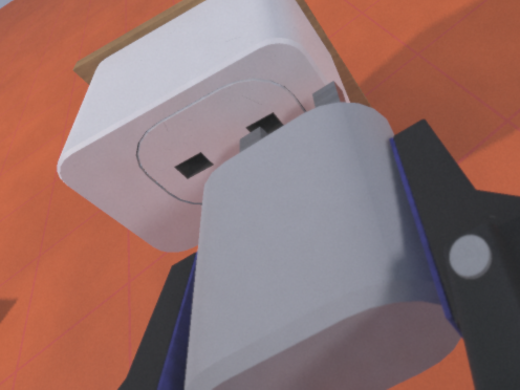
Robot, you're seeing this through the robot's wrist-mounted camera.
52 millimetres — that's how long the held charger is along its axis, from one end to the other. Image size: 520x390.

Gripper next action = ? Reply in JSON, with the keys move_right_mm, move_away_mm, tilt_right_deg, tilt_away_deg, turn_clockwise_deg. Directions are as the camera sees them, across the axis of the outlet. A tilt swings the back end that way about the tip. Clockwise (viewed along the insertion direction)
{"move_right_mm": -16.3, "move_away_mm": 11.9, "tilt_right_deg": 3, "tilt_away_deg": 1, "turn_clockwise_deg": 6}
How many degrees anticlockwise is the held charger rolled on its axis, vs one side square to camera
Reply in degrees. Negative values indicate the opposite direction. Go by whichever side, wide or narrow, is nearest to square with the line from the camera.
28.9
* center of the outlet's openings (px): (229, 146)
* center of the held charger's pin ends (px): (290, 113)
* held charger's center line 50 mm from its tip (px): (325, 363)
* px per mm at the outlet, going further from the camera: 2.7
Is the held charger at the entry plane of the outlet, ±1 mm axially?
no
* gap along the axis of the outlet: 0.42 cm
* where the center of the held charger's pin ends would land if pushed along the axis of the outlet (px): (287, 102)
